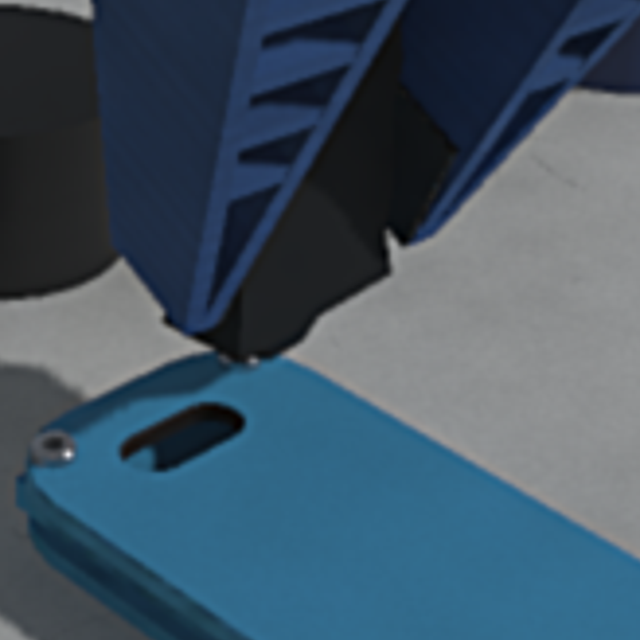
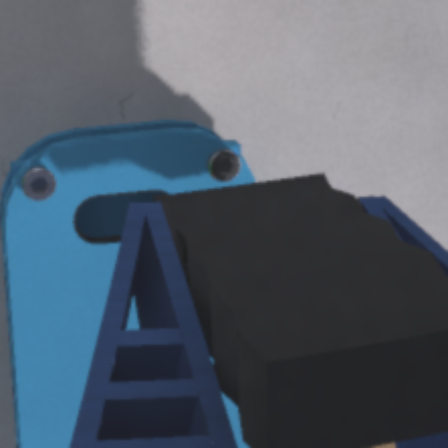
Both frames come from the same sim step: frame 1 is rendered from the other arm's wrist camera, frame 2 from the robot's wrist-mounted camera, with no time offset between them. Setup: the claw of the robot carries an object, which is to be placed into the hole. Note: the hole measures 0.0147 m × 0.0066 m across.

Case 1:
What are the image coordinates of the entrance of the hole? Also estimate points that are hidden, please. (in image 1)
(183, 436)
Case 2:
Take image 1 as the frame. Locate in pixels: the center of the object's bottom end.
(278, 346)
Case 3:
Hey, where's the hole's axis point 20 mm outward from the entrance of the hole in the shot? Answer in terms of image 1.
(187, 270)
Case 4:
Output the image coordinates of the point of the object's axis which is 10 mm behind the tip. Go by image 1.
(279, 265)
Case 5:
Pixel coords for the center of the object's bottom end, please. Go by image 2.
(232, 212)
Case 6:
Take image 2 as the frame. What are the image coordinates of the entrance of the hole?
(126, 217)
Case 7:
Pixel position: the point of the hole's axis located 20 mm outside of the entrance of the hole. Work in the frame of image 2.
(153, 262)
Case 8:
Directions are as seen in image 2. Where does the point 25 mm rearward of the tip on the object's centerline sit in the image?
(279, 266)
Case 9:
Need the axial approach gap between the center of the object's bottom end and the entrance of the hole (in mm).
4.9
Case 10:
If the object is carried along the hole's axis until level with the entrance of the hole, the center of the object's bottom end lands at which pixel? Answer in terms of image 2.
(223, 203)
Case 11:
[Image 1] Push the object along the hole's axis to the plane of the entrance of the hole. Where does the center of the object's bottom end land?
(276, 383)
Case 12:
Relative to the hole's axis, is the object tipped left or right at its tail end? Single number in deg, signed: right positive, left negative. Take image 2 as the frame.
-2
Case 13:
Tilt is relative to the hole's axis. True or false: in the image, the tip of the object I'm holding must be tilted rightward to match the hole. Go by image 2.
False
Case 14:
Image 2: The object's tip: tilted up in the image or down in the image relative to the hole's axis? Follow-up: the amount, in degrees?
1 degree down
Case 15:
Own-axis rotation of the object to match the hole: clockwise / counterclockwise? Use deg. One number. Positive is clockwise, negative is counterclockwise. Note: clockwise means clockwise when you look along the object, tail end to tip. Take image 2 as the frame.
2
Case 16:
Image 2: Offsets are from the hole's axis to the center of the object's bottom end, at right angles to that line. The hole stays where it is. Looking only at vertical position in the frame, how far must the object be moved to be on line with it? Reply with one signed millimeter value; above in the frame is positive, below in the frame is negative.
-1.8 mm
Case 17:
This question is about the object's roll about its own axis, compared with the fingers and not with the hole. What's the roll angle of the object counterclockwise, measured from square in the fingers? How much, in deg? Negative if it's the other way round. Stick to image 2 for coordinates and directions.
7
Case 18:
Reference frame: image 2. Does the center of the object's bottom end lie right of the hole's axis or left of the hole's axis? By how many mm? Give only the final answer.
14.4 mm right
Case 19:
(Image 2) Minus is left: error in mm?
14.4 mm
